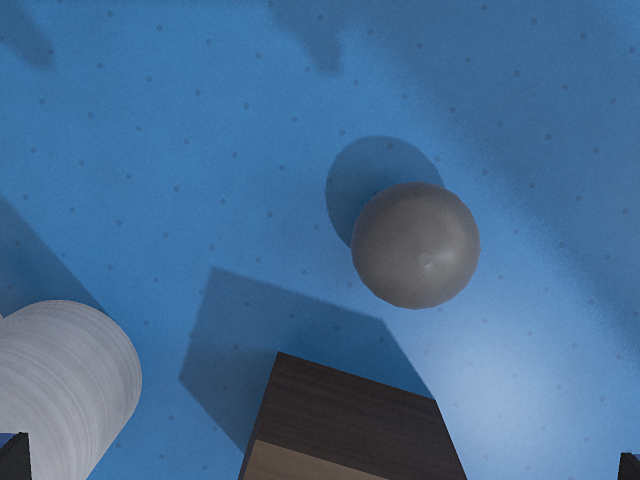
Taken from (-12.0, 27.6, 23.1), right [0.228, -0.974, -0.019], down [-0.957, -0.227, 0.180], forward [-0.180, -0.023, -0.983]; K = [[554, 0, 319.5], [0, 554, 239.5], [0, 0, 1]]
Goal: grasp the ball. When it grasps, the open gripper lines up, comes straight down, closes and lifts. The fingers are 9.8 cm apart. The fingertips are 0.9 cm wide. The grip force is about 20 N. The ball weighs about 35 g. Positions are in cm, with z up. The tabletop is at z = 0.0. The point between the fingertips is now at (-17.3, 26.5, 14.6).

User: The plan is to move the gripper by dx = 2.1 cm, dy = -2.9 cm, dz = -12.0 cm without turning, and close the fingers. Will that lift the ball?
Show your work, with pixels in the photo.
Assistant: Open fingertips: (284, 242) and (546, 249)
Their height above the table: 2.6 cm
Way in: clear.
The fingers overlap it by 2.2 cm from their tips.
Width at the pads: 4.7 cm
Once gripped, the pads press on it about 10° from head-on.
Weight: about 35 g
Center of mass: (414, 245), 0.0 cm horizontally from the middle of where it's gripped
The pads can hold that.
Answer: Yes
